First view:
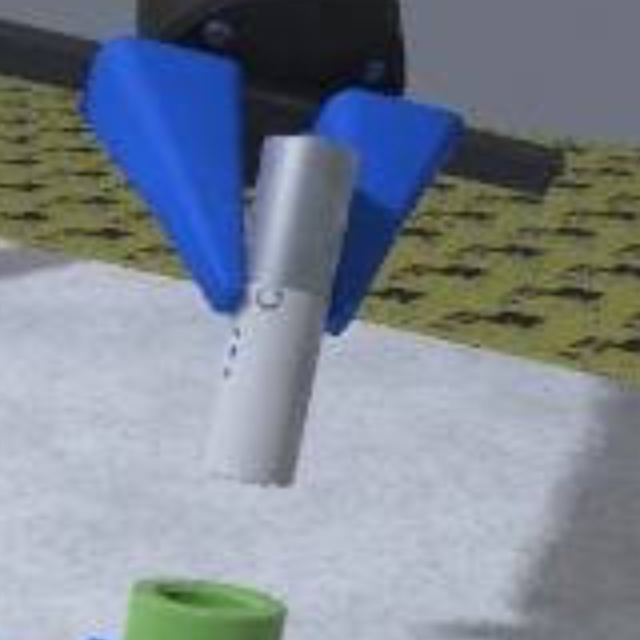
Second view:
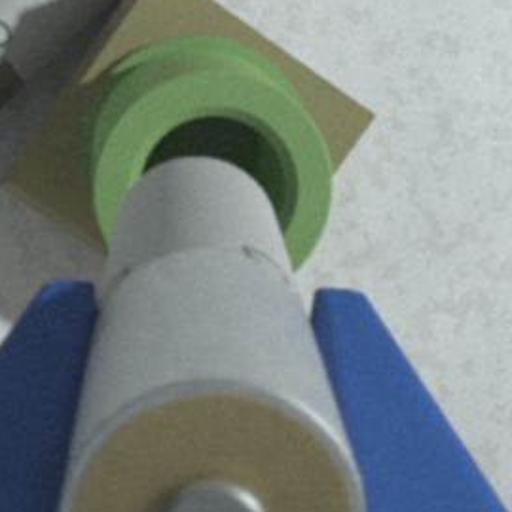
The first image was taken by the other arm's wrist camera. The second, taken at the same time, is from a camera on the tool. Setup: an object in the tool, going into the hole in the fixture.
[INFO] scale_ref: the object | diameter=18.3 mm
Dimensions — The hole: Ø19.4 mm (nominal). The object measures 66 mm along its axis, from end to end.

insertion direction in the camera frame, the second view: [-0.09, -0.13, 0.99]
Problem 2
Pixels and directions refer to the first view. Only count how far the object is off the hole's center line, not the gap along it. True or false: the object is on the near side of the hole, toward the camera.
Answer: False
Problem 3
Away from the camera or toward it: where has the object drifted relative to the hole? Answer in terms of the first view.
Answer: Away from it
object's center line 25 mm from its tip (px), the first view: (271, 353)
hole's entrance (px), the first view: (208, 596)
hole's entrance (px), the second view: (213, 190)
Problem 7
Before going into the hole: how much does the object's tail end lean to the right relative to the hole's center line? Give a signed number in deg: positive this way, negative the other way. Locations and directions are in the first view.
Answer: +2.8
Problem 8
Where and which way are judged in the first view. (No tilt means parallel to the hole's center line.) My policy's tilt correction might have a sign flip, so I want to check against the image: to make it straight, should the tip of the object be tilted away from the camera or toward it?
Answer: The tip should be tilted away from the camera.
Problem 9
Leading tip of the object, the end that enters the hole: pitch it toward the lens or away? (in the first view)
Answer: Away
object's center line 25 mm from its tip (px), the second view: (199, 309)
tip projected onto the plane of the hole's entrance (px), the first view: (228, 597)
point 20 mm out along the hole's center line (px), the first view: (222, 499)
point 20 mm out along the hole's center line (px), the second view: (229, 226)
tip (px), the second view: (195, 236)
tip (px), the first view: (246, 478)
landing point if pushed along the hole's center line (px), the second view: (180, 191)
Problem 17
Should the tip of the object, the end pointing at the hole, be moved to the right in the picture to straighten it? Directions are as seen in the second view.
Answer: No
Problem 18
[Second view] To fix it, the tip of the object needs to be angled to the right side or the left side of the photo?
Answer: It needs to be angled to the left side.
